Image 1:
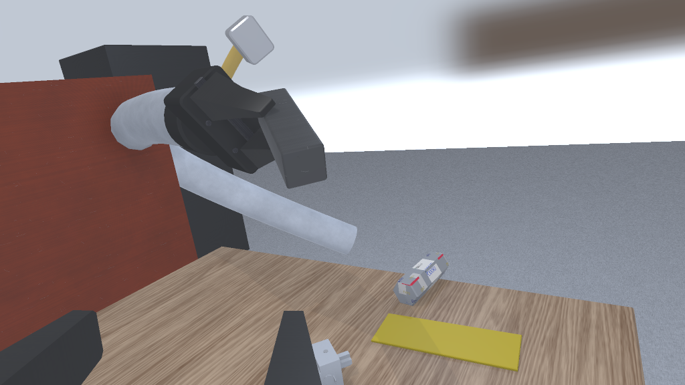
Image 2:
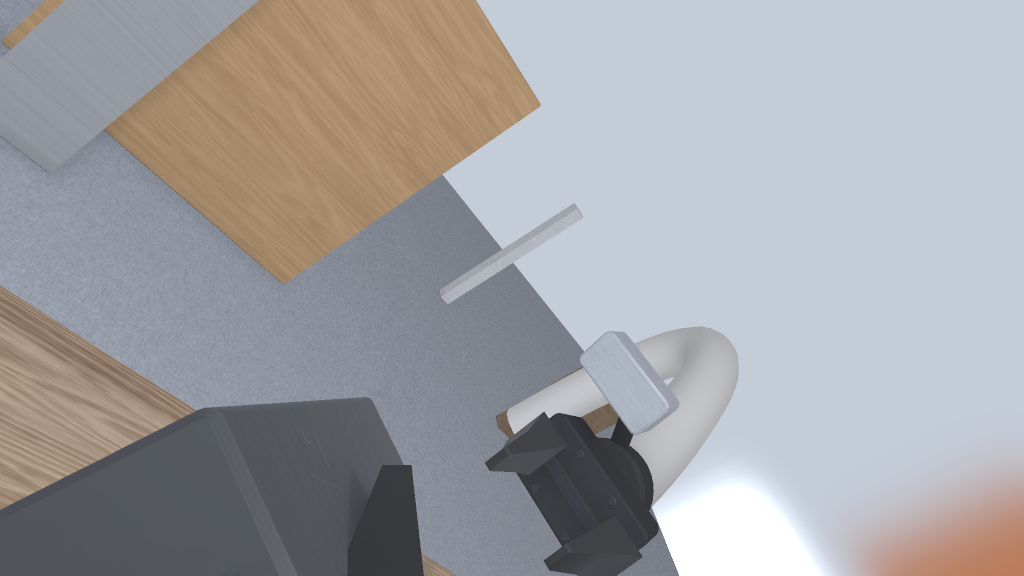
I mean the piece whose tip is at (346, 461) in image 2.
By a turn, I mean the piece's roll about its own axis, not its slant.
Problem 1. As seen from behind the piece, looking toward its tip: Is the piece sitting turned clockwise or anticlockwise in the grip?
anticlockwise

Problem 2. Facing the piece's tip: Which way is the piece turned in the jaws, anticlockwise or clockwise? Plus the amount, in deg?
28° clockwise
